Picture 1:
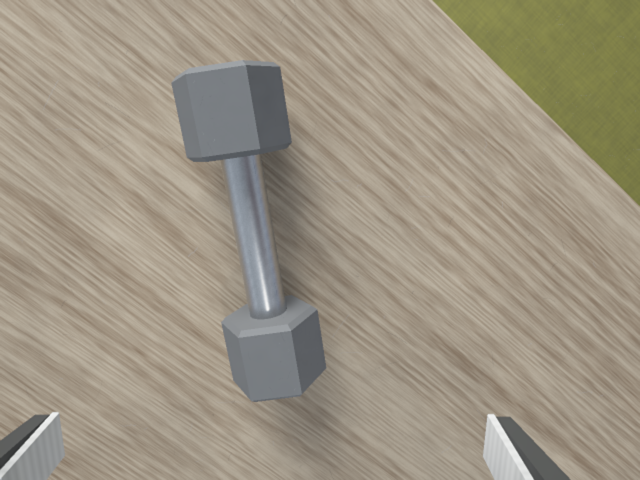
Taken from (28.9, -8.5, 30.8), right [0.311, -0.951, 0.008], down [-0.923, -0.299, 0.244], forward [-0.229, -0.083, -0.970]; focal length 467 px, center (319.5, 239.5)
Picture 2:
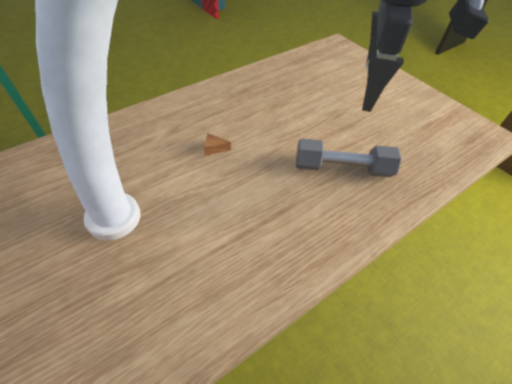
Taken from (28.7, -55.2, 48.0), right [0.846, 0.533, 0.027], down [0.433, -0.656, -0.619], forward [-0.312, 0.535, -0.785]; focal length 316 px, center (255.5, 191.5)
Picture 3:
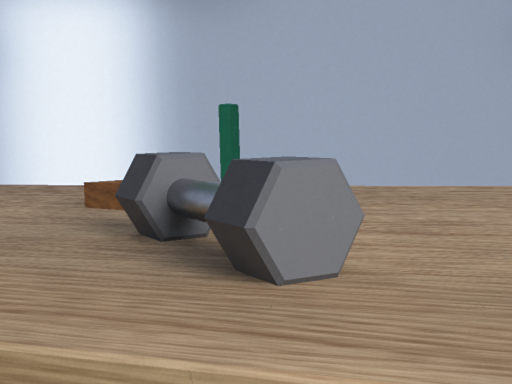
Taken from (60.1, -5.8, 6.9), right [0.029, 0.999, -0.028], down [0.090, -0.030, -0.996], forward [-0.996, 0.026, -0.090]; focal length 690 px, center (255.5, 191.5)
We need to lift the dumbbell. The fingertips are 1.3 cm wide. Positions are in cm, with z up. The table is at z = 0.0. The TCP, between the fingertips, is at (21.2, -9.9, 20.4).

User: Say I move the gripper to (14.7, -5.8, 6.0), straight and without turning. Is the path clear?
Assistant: Yes
